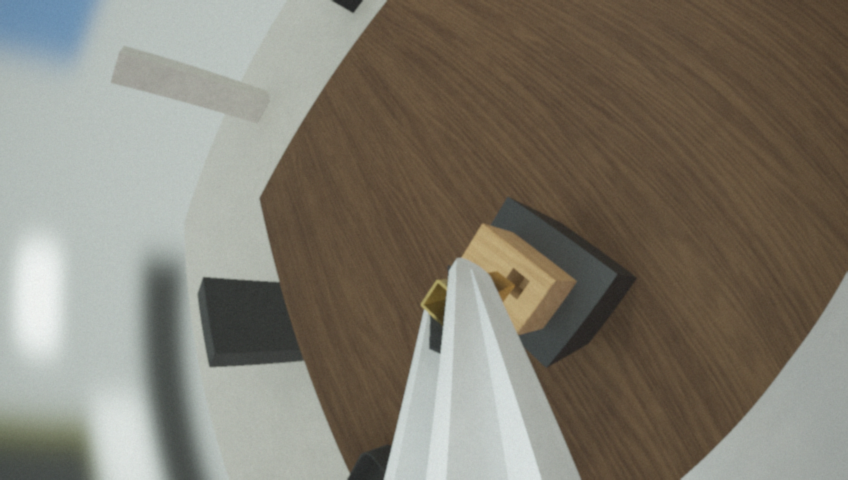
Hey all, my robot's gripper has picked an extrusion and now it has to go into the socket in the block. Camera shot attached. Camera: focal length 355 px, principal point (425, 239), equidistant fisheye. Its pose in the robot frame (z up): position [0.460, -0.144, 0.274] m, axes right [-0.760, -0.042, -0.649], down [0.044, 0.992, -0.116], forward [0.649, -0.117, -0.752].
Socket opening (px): (515, 283)
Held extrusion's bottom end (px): (498, 287)
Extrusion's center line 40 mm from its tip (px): (452, 300)
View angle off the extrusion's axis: 21°
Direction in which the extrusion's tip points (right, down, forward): [0.53, 0.03, 0.85]
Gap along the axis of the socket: 20.4 mm
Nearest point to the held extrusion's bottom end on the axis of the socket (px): (493, 283)
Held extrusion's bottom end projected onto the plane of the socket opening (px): (520, 287)

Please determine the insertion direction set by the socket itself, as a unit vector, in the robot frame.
[0.00, 0.00, -1.00]

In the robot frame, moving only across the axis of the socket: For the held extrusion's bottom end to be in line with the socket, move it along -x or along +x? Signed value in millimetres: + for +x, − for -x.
2.8

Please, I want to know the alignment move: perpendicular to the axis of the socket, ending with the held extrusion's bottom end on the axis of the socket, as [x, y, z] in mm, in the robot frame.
[2.8, -1.8, 0.0]

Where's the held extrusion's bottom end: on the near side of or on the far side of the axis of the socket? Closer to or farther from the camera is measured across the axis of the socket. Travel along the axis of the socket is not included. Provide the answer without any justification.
Near side

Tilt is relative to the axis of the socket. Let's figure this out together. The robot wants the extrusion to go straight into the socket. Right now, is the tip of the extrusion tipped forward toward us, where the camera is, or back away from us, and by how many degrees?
Back away from us, 8 degrees.

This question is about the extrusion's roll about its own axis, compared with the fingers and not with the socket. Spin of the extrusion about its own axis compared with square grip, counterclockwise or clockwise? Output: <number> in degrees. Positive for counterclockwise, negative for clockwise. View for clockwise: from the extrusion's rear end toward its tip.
-1

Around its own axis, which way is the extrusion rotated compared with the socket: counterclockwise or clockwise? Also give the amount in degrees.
Clockwise, 1°

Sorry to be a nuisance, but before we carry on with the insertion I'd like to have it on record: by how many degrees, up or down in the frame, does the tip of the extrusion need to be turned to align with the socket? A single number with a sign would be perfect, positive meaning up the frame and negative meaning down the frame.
-6°

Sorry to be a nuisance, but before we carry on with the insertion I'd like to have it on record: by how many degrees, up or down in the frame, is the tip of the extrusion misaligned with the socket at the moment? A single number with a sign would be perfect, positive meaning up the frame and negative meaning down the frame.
+6°
